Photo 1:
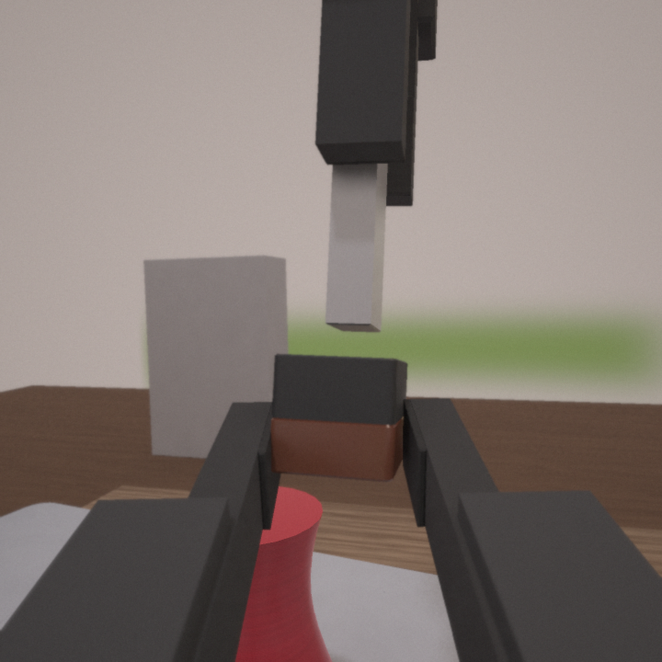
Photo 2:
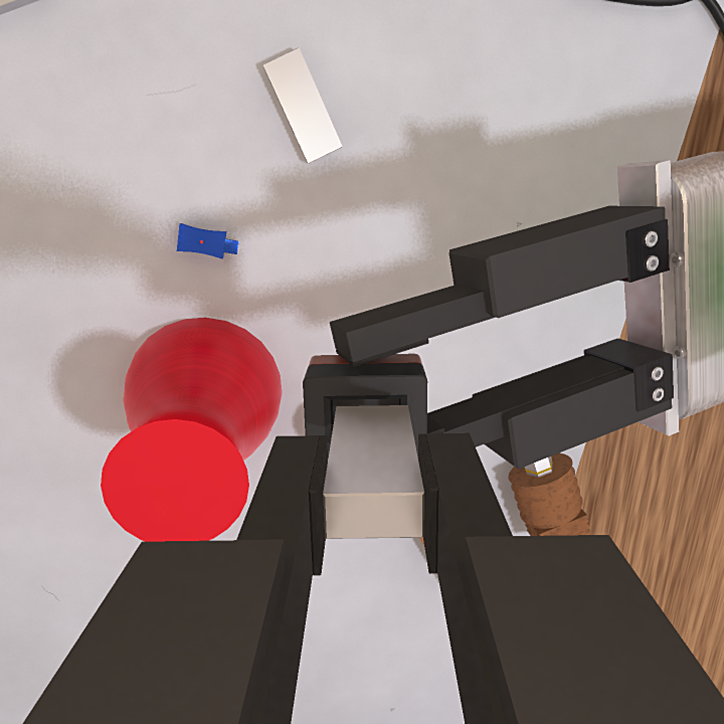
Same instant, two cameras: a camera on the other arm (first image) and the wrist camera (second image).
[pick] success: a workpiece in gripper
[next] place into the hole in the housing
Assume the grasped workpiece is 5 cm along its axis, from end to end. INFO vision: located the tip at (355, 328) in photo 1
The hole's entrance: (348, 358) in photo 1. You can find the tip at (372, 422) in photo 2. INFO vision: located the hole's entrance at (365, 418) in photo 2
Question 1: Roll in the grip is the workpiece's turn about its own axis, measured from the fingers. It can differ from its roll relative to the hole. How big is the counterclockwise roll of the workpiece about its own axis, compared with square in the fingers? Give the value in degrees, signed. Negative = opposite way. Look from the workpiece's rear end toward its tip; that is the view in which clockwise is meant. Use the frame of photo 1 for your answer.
0

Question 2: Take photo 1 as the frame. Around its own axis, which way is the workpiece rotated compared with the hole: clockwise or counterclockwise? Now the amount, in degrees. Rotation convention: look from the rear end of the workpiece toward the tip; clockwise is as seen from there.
0 degrees

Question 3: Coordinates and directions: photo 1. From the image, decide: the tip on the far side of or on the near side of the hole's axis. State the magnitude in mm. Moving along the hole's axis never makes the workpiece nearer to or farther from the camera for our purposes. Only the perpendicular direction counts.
2 mm to the near side
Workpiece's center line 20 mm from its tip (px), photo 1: (358, 242)
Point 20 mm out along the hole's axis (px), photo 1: (351, 272)
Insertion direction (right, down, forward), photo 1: [-0.04, 1.00, -0.07]
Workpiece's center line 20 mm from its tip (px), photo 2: (372, 452)
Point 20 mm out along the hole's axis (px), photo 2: (365, 447)
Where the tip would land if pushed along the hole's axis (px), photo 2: (372, 413)
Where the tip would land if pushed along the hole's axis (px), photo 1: (353, 358)
